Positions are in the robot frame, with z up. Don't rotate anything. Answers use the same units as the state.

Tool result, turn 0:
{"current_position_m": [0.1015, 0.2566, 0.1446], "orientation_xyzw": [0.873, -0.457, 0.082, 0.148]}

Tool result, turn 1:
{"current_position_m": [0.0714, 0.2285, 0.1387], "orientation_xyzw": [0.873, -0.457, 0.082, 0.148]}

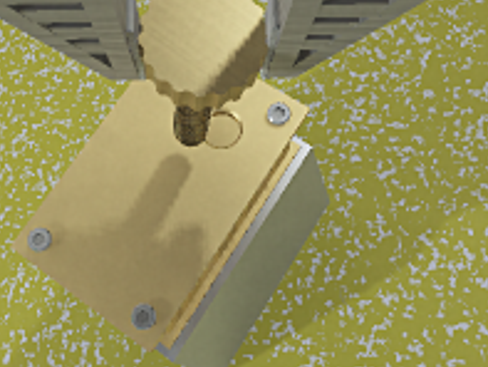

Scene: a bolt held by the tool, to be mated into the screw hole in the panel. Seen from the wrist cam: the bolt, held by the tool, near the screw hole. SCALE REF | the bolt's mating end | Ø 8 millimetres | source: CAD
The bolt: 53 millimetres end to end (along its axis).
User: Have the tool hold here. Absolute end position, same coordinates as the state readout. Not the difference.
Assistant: [0.0714, 0.2285, 0.1387]
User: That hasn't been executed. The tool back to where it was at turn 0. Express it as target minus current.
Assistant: [0.0301, 0.0281, 0.0059]
